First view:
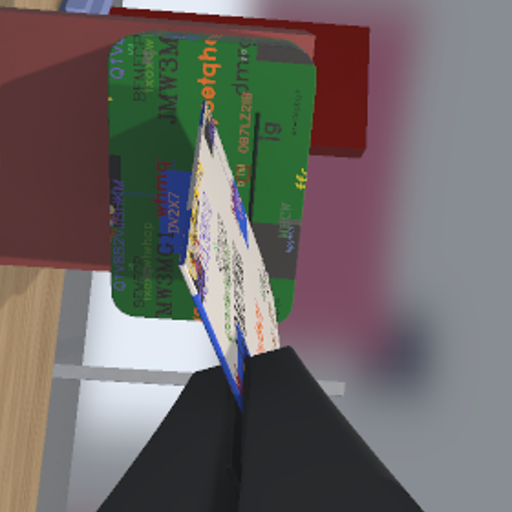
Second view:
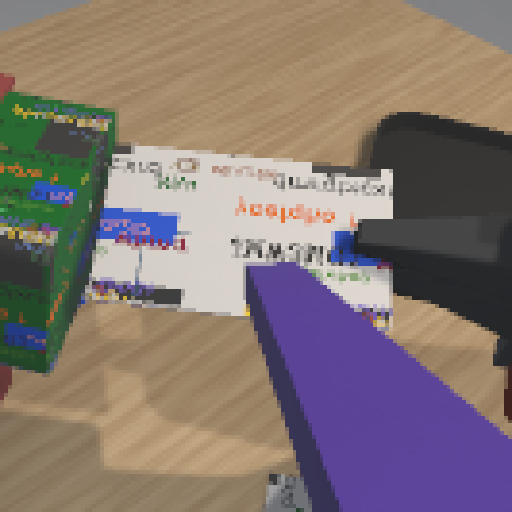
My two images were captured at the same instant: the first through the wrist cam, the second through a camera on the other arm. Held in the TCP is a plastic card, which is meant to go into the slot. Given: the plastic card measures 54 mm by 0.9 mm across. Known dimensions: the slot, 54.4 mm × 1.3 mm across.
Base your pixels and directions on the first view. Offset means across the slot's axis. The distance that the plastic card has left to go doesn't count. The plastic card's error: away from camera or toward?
Toward the camera.
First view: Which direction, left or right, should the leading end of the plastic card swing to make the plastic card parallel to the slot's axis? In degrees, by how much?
3° right
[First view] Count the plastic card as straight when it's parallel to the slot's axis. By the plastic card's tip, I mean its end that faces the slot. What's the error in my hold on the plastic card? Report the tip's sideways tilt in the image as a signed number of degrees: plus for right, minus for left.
-3°
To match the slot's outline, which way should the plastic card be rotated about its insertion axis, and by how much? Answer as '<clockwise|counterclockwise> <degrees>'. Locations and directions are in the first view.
clockwise 22
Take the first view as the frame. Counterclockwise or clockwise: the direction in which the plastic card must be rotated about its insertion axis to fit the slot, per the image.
clockwise
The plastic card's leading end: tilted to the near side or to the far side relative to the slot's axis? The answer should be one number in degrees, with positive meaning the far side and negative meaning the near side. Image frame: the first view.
-5
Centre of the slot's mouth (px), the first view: (250, 215)
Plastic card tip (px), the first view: (239, 200)
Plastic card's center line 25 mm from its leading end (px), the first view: (241, 242)
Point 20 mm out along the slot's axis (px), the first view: (249, 240)
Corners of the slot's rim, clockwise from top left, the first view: (255, 116), (260, 116), (246, 303), (241, 303)
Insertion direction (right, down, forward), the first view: [0.00, -0.39, 0.92]
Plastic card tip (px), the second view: (100, 218)
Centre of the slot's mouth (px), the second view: (91, 197)
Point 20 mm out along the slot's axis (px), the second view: (156, 209)
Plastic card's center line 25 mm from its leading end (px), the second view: (185, 227)
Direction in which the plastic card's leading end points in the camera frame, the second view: [-0.99, -0.10, 0.12]
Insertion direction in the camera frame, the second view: [-0.97, -0.19, 0.17]
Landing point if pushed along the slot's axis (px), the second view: (86, 215)
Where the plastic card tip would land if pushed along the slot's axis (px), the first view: (240, 195)
